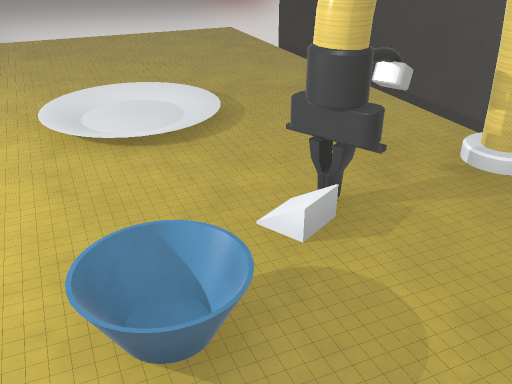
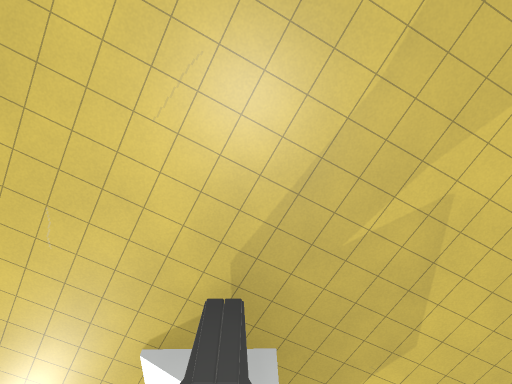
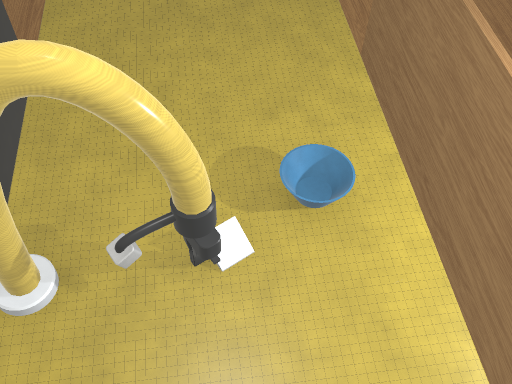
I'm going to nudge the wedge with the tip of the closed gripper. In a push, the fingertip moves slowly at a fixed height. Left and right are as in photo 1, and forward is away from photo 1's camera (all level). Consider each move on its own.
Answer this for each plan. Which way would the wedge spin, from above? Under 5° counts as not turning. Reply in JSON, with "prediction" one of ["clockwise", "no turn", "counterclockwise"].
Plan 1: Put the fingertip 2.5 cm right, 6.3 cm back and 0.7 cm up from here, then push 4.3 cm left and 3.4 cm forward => {"prediction": "counterclockwise"}
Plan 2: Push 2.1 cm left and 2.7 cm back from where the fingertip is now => {"prediction": "no turn"}
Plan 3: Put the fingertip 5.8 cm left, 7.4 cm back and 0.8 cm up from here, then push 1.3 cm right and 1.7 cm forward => {"prediction": "no turn"}
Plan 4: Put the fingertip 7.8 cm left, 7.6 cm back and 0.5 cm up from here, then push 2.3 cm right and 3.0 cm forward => {"prediction": "clockwise"}
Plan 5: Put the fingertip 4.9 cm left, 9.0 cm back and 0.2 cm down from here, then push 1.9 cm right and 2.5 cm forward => {"prediction": "counterclockwise"}
